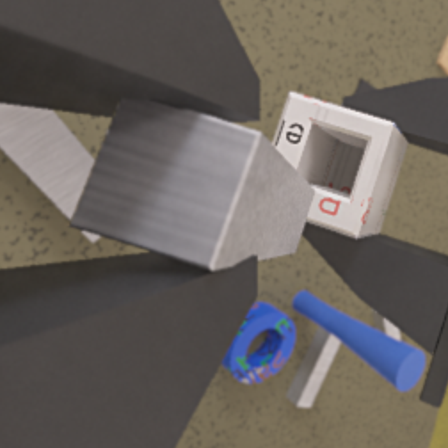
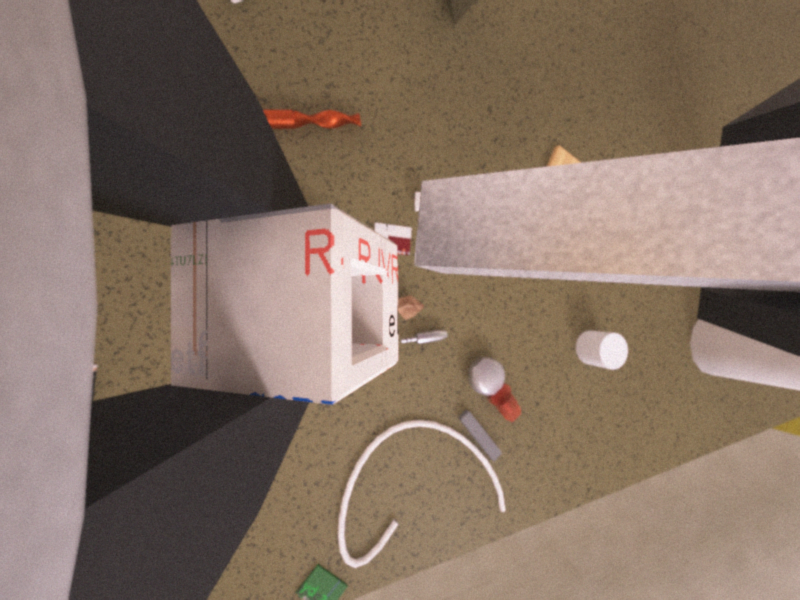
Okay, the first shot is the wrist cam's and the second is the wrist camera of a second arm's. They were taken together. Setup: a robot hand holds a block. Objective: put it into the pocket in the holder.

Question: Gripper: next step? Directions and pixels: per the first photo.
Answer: Tilt the block's tail end 5° down in the image and 11° away from the camera, pivoting on its tip. Shift the block 14.4 mm up in the image and 7.3 mm toward the camera. Then guide it straight in.
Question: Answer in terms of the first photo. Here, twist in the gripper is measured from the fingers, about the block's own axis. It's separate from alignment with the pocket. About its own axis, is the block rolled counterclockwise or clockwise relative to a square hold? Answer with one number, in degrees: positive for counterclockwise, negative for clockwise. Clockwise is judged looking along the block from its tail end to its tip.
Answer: -17
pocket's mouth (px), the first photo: (329, 160)
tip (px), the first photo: (274, 211)
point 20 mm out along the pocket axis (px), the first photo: (304, 149)
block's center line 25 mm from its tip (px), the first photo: (250, 204)
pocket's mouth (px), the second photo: (373, 310)
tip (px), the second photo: (432, 232)
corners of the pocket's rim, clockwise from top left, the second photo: (354, 265), (387, 274), (387, 344), (354, 358)
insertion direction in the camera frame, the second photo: [-0.95, 0.01, 0.31]
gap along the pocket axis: 10.5 mm
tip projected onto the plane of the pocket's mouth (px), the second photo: (383, 237)
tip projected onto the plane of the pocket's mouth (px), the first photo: (290, 212)
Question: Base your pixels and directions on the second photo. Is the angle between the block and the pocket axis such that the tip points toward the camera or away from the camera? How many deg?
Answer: 11° away
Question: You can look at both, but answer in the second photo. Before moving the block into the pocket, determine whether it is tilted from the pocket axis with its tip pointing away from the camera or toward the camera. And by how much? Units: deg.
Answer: 11° away
